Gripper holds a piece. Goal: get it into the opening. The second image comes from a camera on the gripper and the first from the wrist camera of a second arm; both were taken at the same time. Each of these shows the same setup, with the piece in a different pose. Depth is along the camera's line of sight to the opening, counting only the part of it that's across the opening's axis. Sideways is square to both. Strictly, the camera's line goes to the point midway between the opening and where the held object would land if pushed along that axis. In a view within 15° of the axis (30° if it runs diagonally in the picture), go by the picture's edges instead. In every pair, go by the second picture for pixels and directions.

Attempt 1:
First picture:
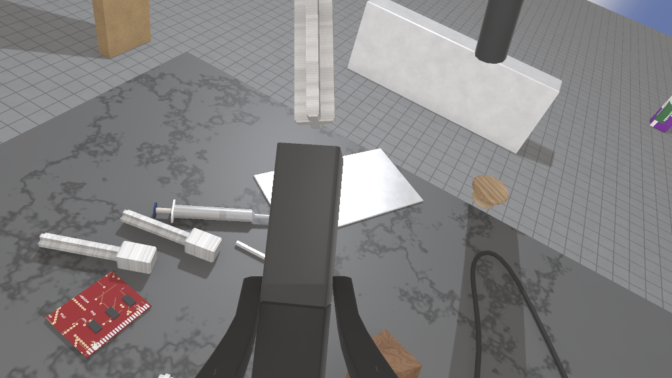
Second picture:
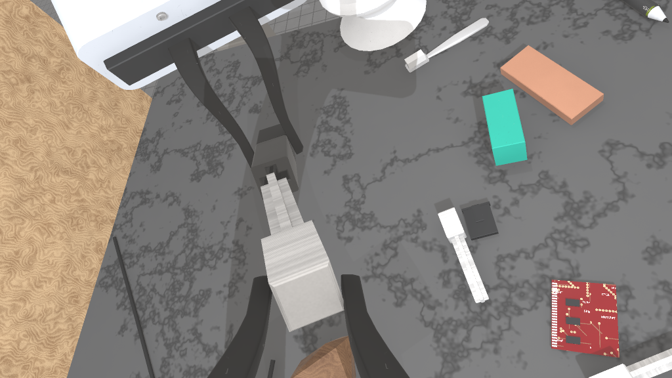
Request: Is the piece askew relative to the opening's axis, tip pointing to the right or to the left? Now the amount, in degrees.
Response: Left, 7°

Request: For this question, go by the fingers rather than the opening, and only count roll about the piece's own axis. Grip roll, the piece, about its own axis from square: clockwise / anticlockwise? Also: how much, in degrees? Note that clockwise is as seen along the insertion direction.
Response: Anticlockwise, 18°

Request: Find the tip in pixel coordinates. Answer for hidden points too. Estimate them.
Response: (274, 185)

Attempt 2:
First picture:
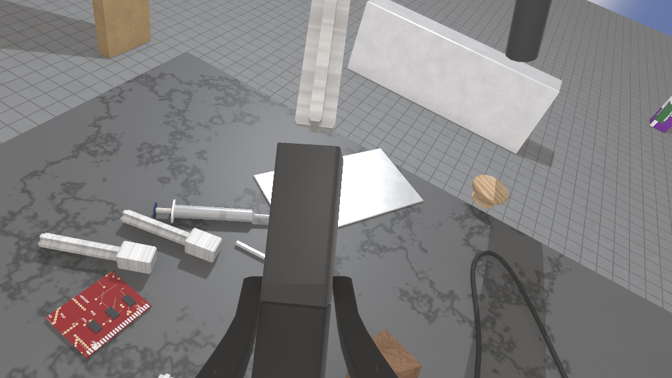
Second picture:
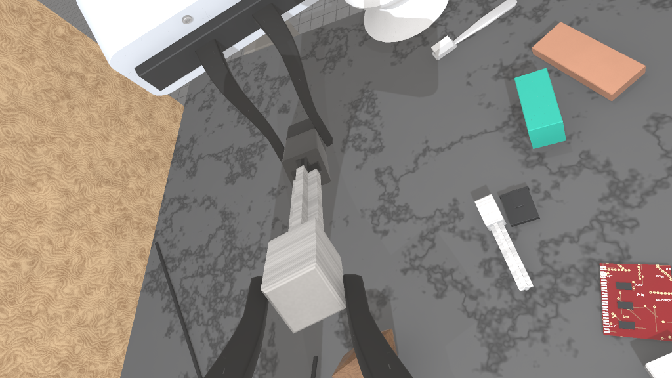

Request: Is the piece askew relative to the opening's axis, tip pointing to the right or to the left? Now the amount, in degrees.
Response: Right, 1°

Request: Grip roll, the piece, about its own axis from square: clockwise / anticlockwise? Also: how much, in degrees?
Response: Anticlockwise, 30°

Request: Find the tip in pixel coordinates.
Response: (306, 177)

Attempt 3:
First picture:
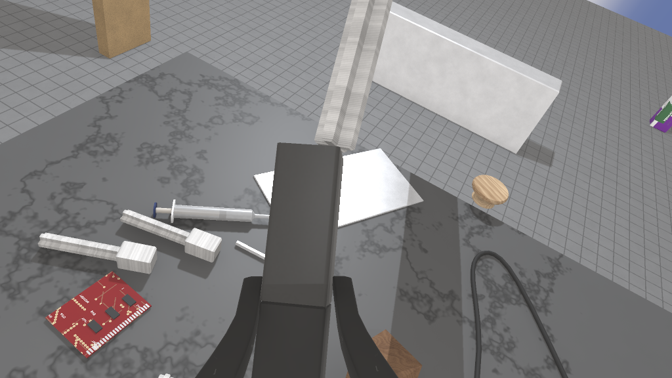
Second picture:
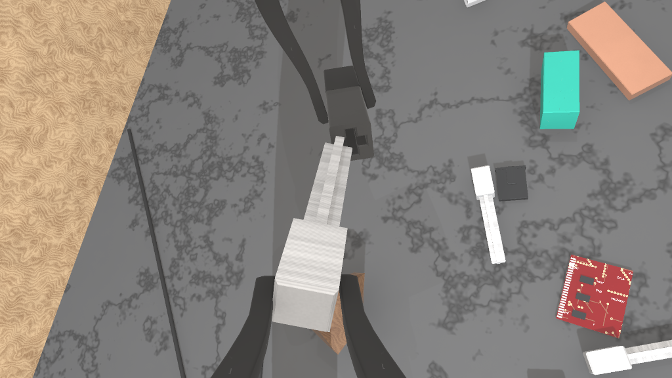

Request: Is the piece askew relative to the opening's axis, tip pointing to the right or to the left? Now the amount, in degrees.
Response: Right, 9°

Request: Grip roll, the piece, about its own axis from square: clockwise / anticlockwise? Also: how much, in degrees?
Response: Clockwise, 7°

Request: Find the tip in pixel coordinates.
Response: (338, 148)

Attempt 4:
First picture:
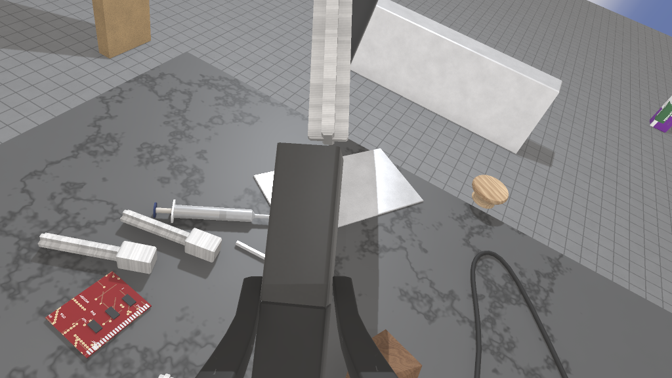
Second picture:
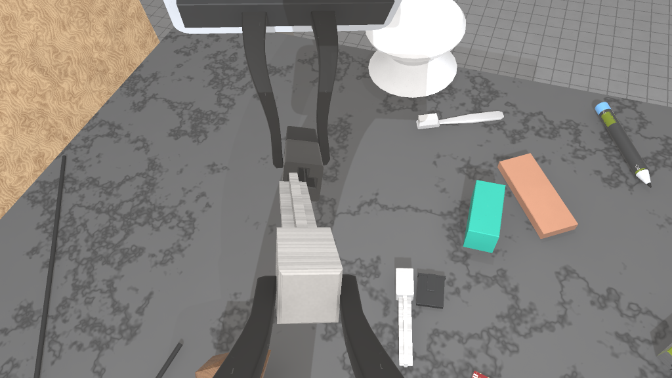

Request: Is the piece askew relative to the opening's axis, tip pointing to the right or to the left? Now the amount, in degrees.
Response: Left, 3°

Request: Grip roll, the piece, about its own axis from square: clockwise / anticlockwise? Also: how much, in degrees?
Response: Clockwise, 3°

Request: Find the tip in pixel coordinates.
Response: (292, 184)

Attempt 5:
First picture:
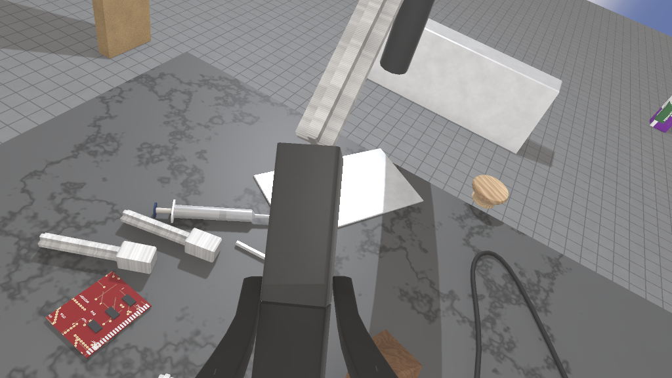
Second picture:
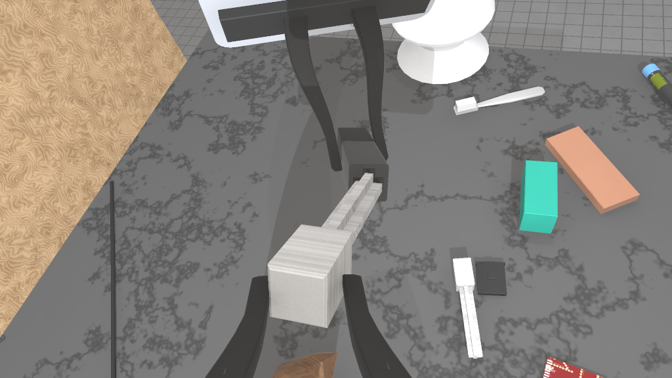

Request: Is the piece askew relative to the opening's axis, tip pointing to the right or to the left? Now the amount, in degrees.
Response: Right, 19°

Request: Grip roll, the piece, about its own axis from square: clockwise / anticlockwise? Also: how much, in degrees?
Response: 0°

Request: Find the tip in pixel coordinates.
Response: (369, 185)
